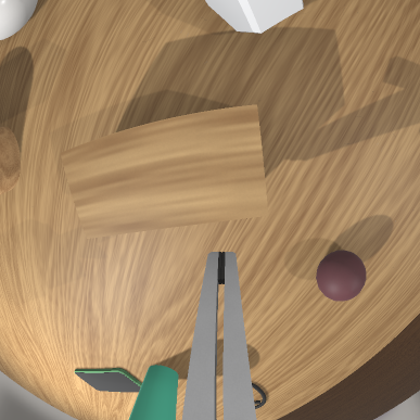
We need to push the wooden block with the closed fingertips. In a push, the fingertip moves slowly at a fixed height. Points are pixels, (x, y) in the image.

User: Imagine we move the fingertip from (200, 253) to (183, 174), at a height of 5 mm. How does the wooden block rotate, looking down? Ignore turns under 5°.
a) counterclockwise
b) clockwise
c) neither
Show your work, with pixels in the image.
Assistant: In the image, it goes mostly up.
The center of mass is at (169, 167). Projected to the push's height, it's at (179, 160).
The push's line passes through the center of mass.
Pushing up, through the center of mass, slides it with almost no turn.
Answer: c
